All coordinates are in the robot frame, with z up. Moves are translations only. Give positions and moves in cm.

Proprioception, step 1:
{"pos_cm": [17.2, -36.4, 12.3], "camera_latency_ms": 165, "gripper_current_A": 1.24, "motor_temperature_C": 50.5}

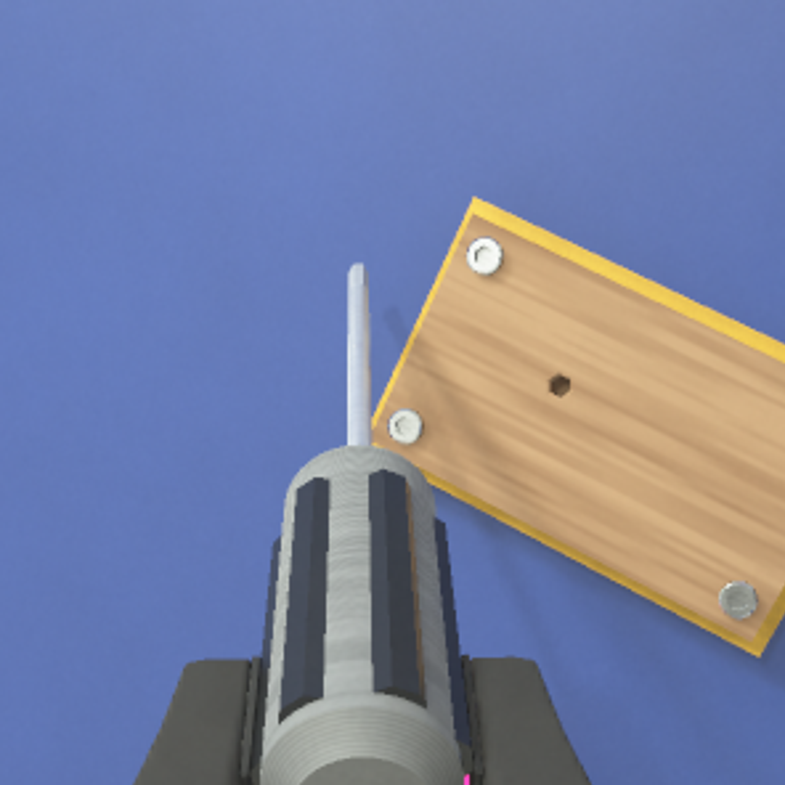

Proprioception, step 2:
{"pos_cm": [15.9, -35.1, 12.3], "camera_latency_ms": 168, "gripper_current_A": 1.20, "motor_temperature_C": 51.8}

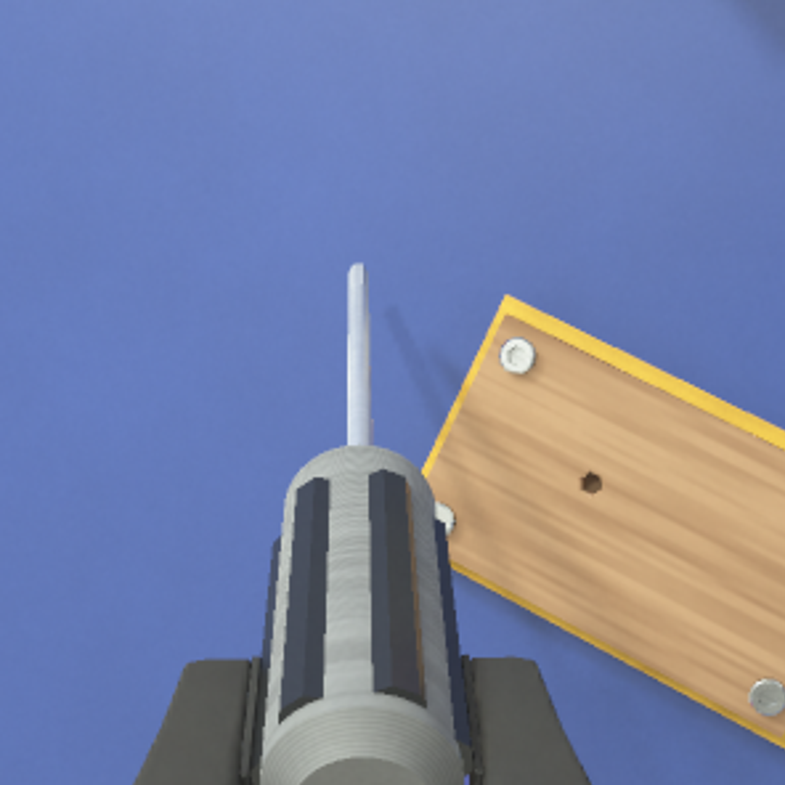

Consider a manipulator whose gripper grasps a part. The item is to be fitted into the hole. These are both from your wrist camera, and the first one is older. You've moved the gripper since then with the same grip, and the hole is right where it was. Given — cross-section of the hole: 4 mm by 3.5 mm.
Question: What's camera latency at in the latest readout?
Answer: 168 ms
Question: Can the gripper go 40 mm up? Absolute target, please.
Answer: [15.9, -35.1, 16.3]
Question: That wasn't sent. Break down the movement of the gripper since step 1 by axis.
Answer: [-1.3, 1.3, 0.0]
